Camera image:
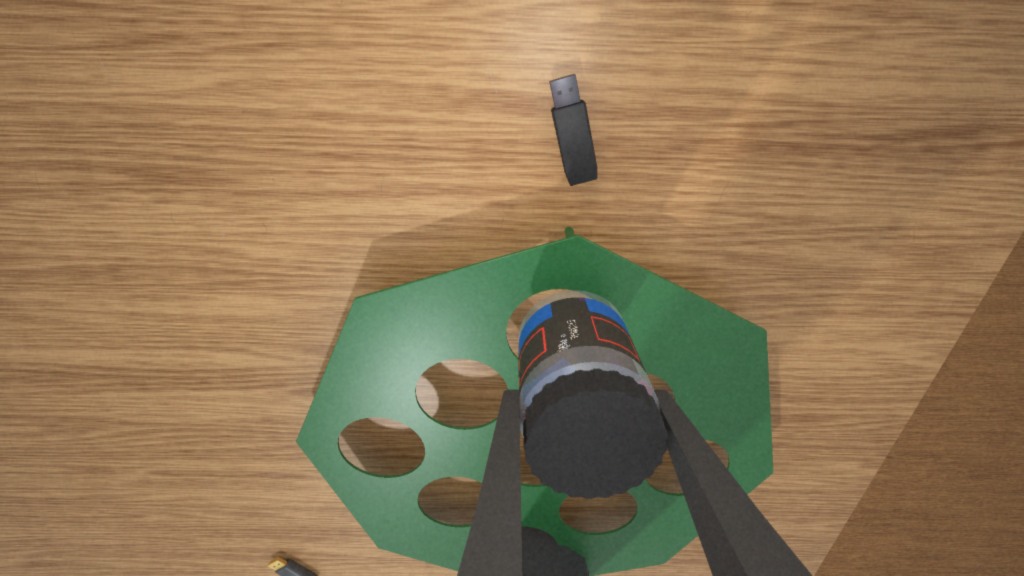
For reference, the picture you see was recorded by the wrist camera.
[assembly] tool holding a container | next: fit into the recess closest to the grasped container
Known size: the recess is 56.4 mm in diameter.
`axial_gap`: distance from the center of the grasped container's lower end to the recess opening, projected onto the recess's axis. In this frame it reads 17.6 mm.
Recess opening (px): (557, 333)
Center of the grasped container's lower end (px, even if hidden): (571, 336)
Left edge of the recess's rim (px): (507, 341)
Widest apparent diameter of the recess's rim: 102 px
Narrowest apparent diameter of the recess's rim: 83 px
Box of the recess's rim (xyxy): [506, 289, 608, 373]
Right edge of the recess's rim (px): (608, 326)
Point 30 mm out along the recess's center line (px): (562, 368)
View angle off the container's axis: 32°
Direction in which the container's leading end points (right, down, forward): [0.00, -0.42, 0.91]
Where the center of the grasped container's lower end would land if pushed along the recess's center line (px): (567, 317)

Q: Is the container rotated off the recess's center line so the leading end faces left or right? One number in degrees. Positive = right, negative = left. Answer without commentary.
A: -1

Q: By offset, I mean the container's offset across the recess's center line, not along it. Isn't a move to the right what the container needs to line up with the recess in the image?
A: No

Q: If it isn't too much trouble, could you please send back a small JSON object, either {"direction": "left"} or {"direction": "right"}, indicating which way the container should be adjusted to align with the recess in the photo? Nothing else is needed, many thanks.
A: {"direction": "left"}

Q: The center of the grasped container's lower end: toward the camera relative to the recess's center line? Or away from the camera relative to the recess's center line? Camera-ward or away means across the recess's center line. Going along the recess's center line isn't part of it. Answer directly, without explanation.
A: Toward

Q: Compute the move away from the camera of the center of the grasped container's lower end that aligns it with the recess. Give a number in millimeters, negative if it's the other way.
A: 9

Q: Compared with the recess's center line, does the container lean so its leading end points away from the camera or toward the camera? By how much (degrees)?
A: Away, 4°

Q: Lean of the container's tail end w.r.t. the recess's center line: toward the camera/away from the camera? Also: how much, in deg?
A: Toward, 4°
